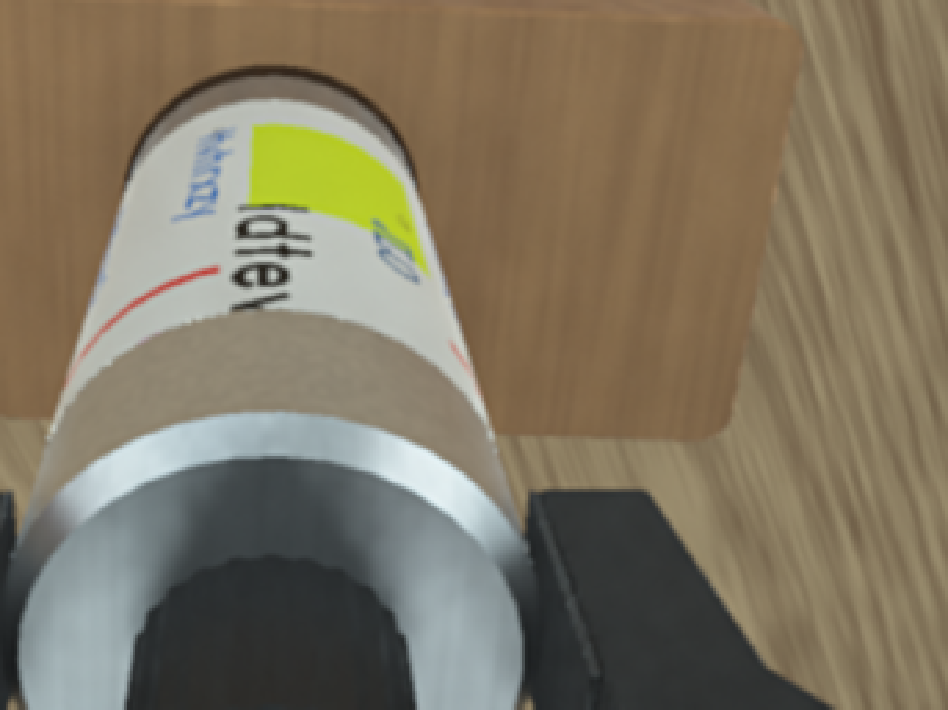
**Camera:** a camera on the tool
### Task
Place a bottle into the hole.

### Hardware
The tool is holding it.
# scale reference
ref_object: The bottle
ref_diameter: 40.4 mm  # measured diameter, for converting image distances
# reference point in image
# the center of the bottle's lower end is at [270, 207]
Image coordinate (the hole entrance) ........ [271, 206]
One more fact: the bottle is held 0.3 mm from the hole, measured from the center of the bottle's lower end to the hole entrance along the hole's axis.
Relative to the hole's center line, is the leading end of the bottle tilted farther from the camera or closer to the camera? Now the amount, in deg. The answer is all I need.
0.4 deg closer
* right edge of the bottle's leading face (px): [398, 207]
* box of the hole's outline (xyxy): [123, 65, 419, 336]
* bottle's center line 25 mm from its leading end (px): [270, 296]
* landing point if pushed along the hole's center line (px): [270, 206]
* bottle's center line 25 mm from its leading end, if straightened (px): [270, 294]
